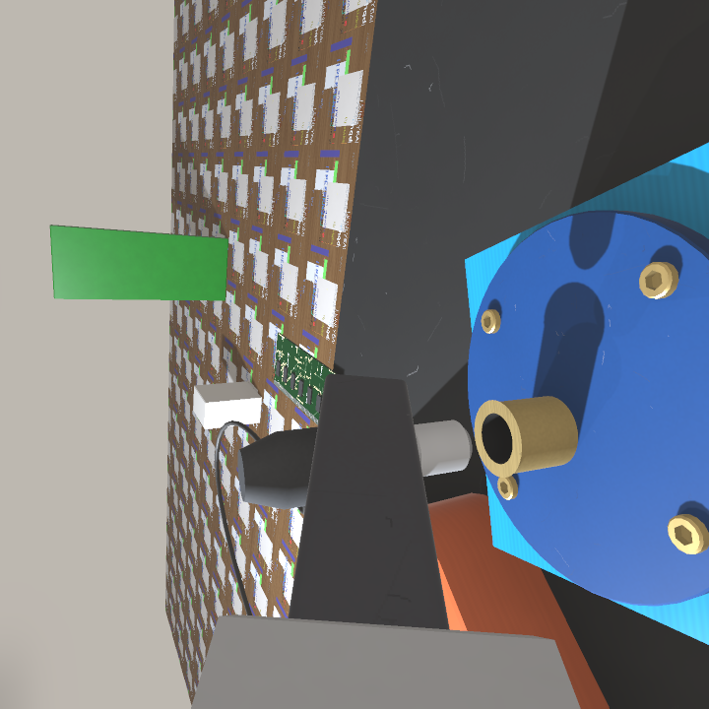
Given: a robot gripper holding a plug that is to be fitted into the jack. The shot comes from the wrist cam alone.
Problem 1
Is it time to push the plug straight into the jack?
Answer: Yes. It's lined up and straight, so push it straight in.
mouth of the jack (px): (496, 438)
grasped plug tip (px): (462, 444)
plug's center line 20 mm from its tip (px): (374, 456)
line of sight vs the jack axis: 55°
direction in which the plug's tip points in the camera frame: [0.94, -0.06, 0.35]
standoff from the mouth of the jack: 8.8 mm
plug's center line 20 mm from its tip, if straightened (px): (374, 456)
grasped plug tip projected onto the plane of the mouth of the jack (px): (497, 439)
